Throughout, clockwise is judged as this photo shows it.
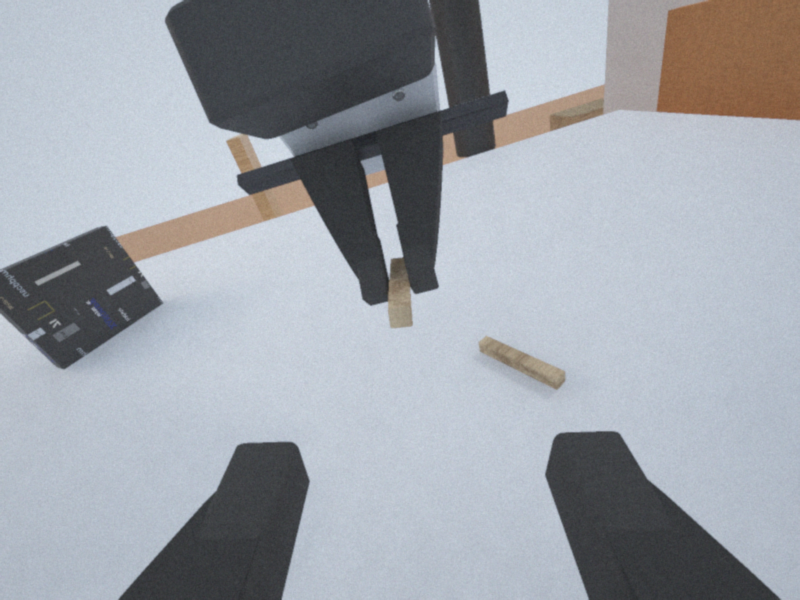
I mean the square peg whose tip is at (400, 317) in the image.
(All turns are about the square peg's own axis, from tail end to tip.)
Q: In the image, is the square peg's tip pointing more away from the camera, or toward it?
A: toward
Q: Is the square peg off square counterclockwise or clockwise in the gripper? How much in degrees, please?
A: clockwise, 9 deg
